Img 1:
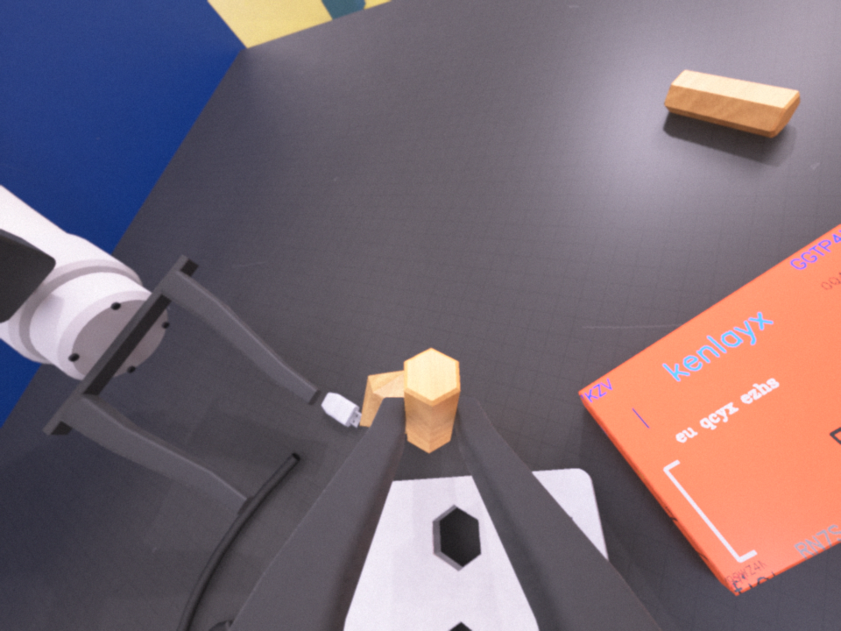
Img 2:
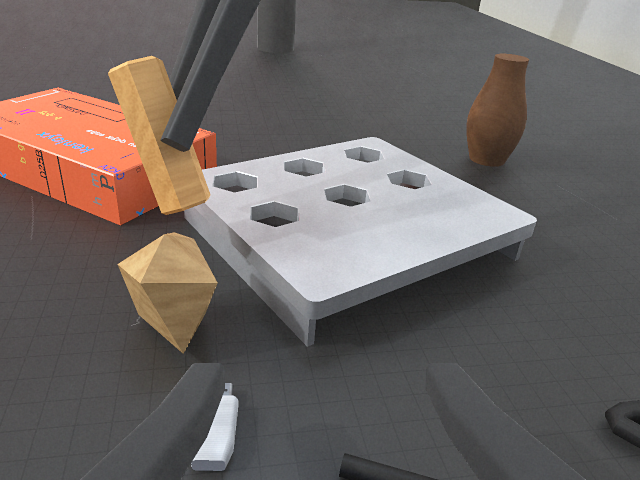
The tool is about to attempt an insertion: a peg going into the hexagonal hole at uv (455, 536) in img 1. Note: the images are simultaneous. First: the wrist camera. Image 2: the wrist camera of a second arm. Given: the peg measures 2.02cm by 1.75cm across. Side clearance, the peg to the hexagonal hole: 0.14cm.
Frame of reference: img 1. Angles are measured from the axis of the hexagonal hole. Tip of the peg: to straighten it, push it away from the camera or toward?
Toward
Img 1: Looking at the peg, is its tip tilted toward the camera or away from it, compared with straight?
away
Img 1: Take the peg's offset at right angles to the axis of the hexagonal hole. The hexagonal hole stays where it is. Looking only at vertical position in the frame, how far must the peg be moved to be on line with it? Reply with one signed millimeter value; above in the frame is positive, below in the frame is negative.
-39.5 mm
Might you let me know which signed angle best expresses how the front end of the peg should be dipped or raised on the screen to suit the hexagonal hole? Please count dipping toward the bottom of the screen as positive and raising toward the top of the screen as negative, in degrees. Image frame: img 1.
-12°
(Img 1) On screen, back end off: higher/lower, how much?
Higher, 12°
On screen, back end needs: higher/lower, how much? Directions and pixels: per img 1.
Lower, 12°
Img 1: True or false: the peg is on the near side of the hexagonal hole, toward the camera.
False
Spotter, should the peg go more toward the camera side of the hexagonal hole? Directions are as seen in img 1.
Yes
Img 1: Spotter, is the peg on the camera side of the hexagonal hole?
No
